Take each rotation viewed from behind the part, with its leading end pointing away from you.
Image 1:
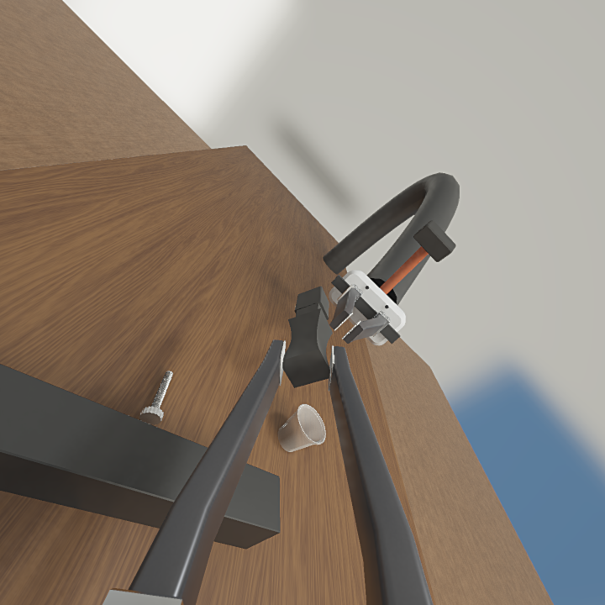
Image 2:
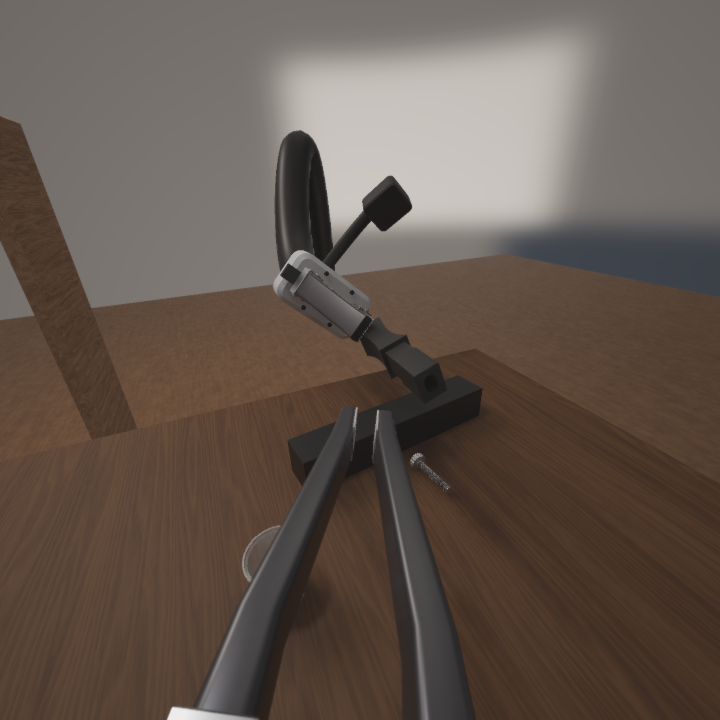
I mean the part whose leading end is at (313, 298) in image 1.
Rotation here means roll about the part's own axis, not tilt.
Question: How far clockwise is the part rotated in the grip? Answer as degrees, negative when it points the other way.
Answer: -28
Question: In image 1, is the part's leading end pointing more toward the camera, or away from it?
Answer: away
